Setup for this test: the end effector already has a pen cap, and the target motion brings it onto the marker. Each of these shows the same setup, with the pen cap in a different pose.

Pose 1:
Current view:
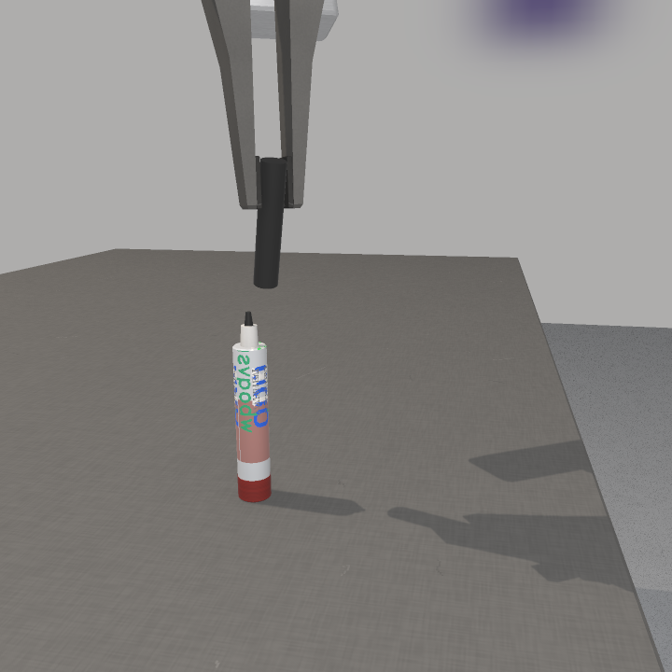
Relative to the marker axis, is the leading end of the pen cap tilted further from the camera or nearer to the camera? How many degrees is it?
14 deg further
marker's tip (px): (248, 311)
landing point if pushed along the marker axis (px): (266, 311)

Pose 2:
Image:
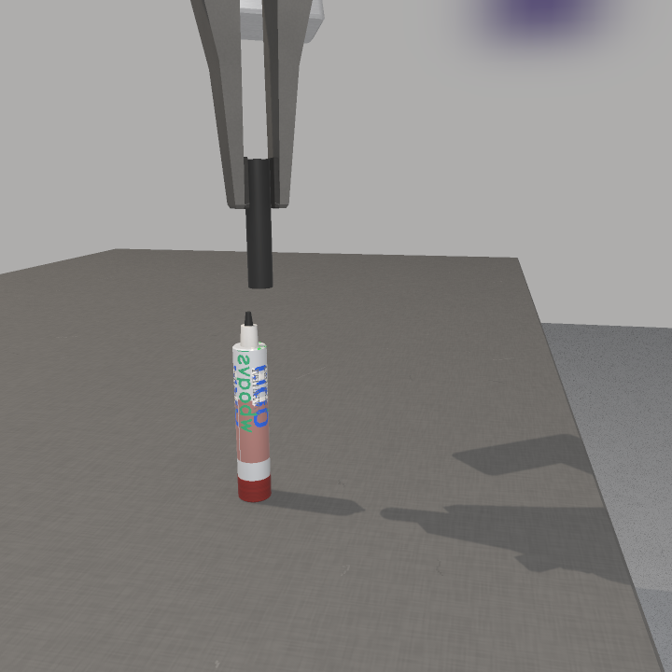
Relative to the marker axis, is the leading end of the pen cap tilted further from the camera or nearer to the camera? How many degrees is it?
2 deg nearer
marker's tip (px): (248, 311)
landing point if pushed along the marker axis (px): (261, 312)

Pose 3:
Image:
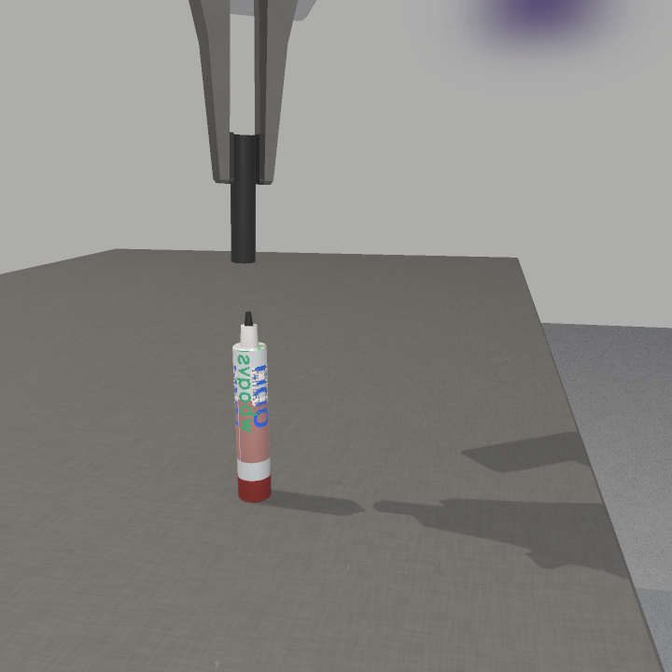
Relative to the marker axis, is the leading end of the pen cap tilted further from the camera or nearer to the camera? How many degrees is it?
0 deg
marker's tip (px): (248, 311)
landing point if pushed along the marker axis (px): (245, 308)

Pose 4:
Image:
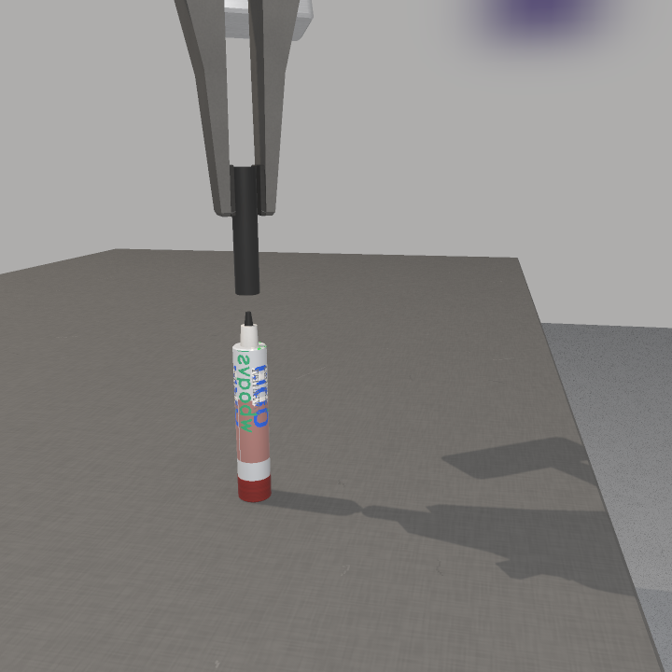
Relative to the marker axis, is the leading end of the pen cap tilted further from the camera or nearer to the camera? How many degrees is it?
0 deg
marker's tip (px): (248, 311)
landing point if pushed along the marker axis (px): (248, 311)

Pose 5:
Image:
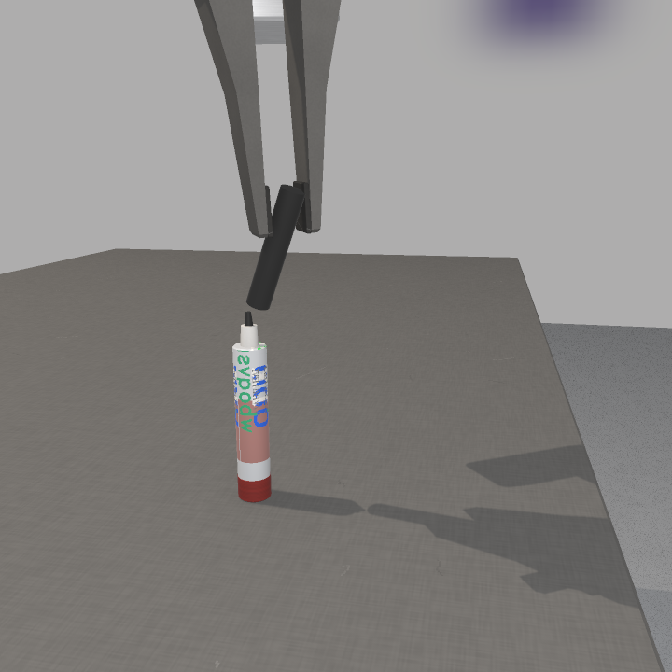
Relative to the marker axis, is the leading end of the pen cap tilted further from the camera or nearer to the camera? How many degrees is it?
14 deg further
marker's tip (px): (248, 311)
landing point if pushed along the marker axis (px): (258, 311)

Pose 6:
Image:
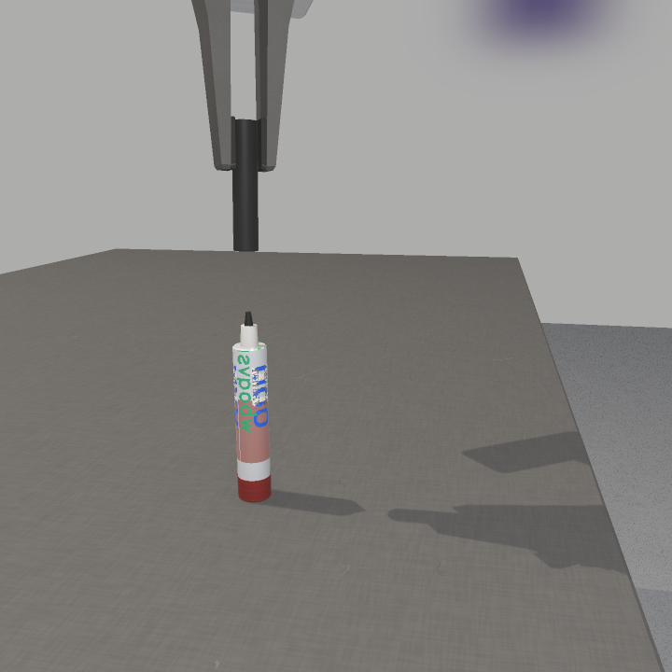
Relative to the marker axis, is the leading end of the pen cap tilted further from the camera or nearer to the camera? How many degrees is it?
3 deg nearer
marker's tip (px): (248, 311)
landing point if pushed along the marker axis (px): (248, 311)

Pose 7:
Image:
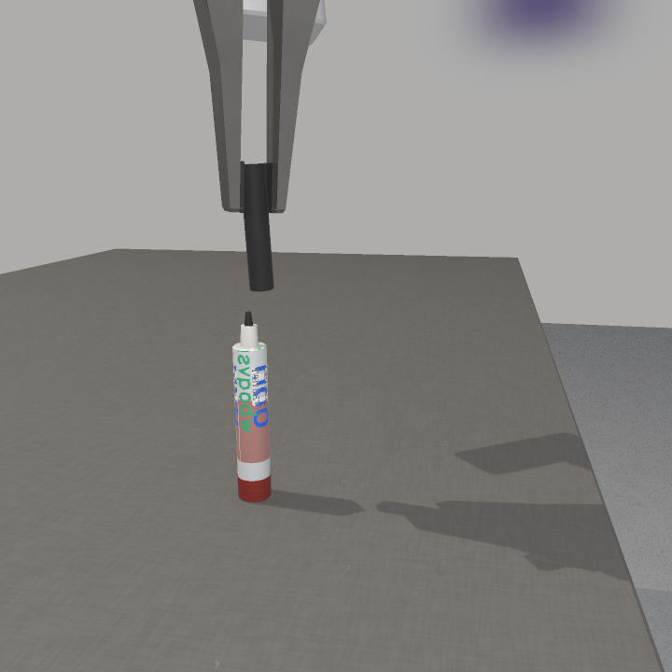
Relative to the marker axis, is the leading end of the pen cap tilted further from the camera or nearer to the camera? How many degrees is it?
1 deg further
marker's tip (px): (248, 311)
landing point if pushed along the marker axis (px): (262, 310)

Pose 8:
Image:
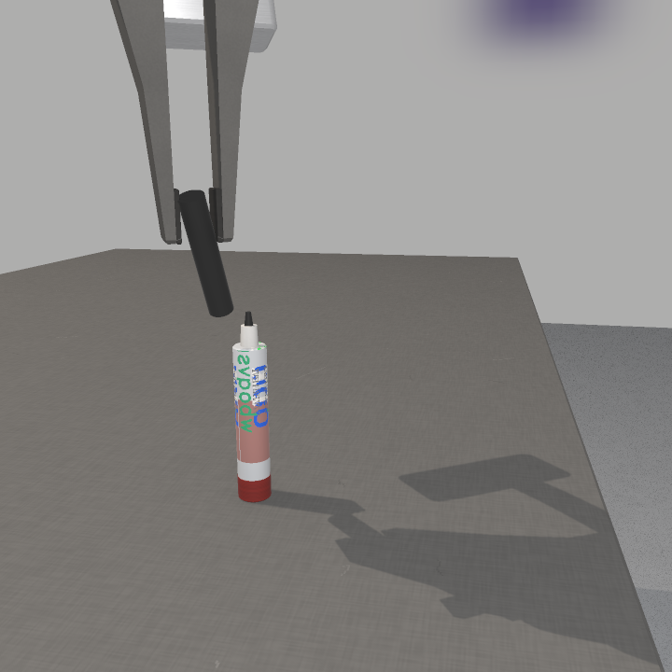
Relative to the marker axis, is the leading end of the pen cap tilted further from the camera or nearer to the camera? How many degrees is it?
23 deg further
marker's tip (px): (248, 311)
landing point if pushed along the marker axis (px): (221, 315)
